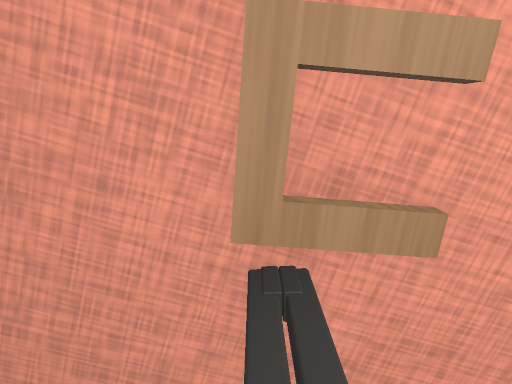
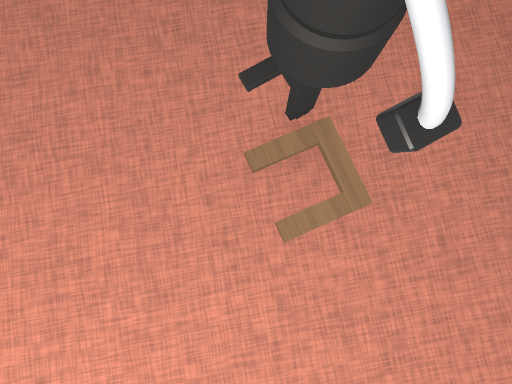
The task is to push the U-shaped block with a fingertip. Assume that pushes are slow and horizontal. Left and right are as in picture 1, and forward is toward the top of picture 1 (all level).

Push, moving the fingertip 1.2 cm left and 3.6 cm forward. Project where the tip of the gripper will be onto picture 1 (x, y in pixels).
[254, 207]

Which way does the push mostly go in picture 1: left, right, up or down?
up

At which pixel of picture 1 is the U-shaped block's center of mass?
[329, 139]

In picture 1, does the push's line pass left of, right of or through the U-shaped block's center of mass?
Left of it

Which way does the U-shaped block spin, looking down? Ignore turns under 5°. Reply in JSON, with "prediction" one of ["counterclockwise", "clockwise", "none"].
{"prediction": "clockwise"}
